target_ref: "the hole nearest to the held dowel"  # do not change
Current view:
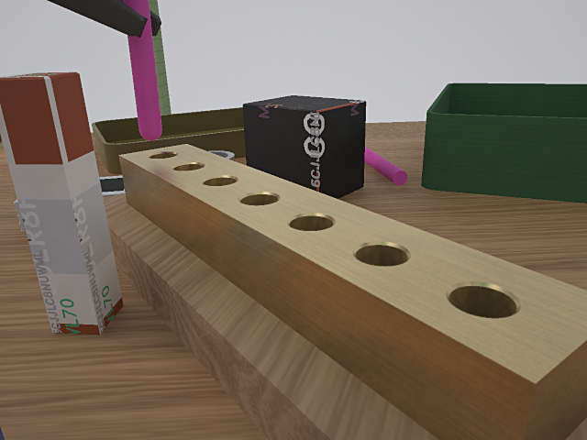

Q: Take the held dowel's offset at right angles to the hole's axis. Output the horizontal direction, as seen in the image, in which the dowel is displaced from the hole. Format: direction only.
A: left
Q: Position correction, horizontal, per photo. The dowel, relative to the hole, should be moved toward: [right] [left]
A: Right
